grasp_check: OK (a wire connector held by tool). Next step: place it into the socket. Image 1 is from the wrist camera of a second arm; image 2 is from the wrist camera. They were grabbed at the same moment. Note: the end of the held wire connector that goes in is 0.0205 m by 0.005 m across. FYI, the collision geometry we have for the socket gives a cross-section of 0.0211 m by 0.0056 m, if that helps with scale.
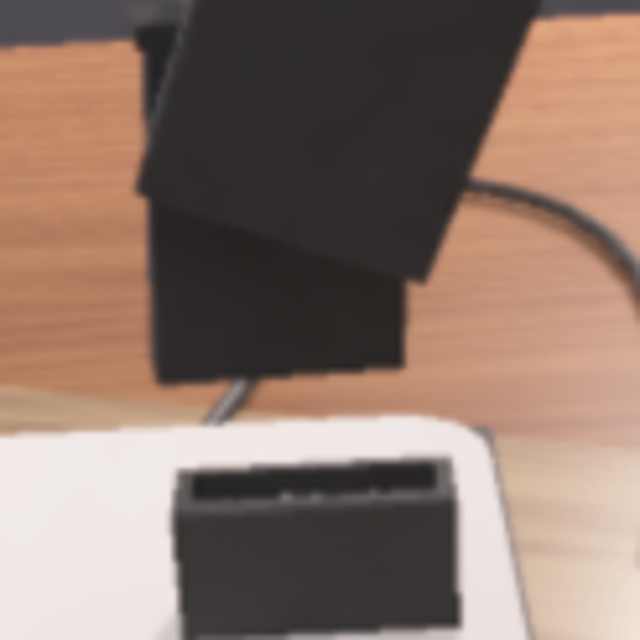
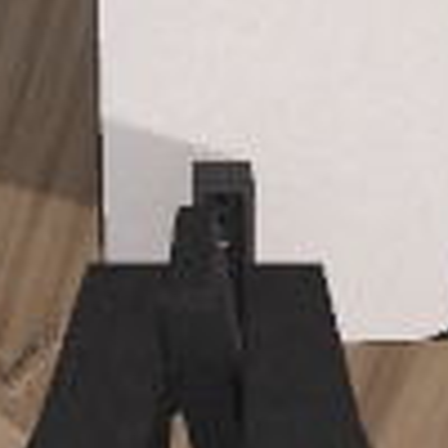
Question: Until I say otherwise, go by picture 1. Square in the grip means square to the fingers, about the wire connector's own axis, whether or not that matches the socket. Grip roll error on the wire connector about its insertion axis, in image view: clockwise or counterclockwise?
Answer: counterclockwise
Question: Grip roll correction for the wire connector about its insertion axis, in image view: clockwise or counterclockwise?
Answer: clockwise
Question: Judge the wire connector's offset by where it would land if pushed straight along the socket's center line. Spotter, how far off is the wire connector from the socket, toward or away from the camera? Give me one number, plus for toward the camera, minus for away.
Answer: +2 mm
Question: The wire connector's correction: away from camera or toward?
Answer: Away from the camera.
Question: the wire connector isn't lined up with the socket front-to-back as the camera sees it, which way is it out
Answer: forward, toward the camera
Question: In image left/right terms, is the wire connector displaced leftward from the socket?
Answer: Yes
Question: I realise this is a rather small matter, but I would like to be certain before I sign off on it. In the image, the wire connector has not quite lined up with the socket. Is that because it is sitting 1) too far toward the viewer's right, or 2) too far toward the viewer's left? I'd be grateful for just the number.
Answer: 2
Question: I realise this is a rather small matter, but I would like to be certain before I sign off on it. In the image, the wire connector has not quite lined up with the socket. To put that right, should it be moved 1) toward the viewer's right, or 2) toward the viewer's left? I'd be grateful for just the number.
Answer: 1
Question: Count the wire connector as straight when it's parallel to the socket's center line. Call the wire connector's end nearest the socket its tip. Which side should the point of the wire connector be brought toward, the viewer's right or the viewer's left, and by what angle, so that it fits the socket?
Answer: The viewer's right, 4°
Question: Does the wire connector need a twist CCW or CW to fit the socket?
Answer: It needs a 10° twist CW.
